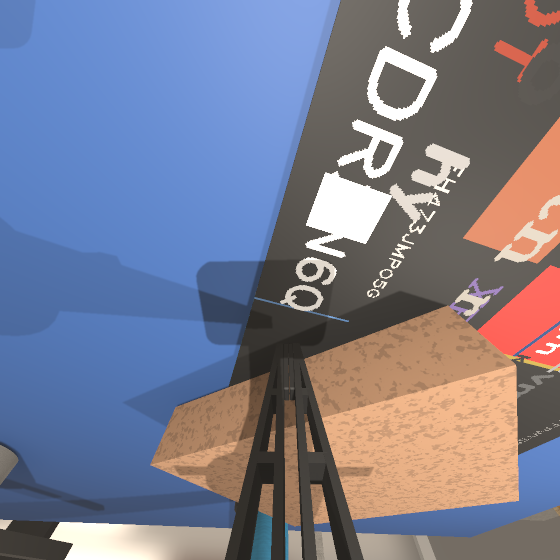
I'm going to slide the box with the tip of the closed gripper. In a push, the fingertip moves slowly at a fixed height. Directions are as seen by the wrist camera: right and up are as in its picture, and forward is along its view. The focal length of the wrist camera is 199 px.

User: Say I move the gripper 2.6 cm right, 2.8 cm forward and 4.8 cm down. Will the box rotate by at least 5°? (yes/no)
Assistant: no
